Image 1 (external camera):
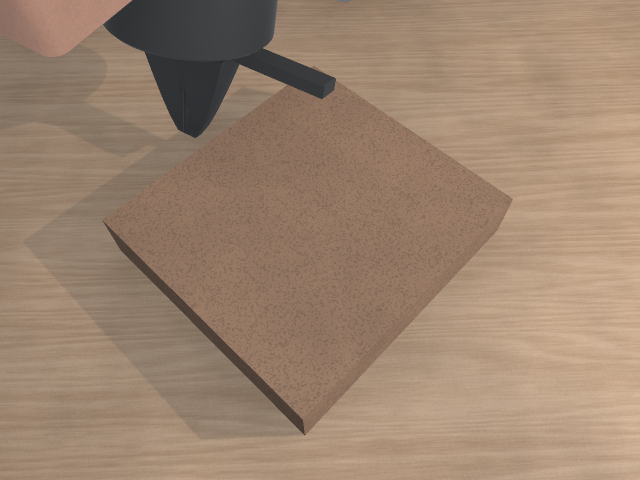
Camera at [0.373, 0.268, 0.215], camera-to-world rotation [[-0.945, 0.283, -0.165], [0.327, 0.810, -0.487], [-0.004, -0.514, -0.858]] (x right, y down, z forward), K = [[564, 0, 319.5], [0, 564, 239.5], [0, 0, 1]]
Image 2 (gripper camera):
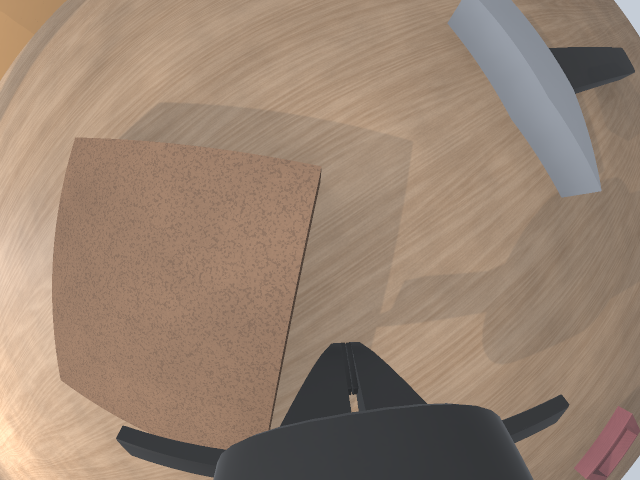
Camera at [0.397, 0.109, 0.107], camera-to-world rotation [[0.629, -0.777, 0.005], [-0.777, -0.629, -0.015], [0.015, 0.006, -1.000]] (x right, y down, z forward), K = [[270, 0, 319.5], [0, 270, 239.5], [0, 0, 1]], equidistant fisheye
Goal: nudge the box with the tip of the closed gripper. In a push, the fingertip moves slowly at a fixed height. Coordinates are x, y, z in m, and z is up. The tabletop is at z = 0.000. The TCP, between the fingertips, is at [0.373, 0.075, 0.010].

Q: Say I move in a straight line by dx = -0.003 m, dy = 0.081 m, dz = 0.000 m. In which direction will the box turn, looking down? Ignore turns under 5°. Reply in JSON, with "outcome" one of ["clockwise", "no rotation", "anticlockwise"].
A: {"outcome": "anticlockwise"}

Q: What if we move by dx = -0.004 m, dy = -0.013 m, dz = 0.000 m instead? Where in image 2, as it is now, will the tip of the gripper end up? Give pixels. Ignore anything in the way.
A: [364, 370]

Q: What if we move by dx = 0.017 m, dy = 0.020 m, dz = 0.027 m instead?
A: [337, 295]

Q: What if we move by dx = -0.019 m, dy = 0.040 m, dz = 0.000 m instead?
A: [232, 318]
